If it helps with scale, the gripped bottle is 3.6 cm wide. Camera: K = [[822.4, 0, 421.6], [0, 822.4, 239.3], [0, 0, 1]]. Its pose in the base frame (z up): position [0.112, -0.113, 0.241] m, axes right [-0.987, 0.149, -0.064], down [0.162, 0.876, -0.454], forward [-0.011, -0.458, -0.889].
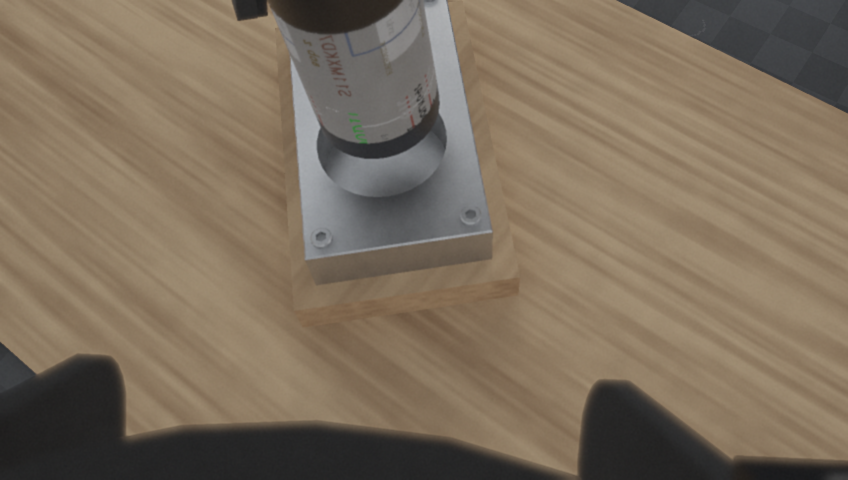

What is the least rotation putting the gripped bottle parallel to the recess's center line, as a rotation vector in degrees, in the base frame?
[1, -3, 0]
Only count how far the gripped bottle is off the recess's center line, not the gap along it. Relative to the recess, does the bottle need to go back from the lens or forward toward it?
Forward toward the lens, 2.0 mm.
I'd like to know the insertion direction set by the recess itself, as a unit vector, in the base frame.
[0.00, 0.00, -1.00]
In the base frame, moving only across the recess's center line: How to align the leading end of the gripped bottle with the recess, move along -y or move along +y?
+y
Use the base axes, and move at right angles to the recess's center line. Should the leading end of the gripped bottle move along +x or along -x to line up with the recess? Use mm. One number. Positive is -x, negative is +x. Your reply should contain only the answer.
-1.1
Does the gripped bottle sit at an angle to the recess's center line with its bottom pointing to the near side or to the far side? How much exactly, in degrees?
1 deg to the far side
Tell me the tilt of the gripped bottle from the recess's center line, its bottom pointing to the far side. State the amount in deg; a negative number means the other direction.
+1
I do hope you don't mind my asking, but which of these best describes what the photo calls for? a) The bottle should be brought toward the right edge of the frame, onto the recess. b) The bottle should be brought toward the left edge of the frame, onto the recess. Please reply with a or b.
b
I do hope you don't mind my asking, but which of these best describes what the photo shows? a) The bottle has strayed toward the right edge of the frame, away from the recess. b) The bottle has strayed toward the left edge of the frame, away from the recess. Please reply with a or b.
a
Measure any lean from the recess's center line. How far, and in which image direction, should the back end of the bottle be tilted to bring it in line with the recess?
3° to the right
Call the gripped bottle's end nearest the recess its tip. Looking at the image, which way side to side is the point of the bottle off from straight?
Right
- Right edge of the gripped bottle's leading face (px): (432, 98)
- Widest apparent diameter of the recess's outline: 131 px
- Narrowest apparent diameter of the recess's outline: 108 px
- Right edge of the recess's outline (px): (445, 128)
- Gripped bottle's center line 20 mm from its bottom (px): (367, 67)
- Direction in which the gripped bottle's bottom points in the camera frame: [0.12, 0.43, 0.89]
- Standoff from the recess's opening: 12.4 mm
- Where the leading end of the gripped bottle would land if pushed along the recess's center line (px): (384, 134)
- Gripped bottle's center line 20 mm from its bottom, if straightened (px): (371, 66)
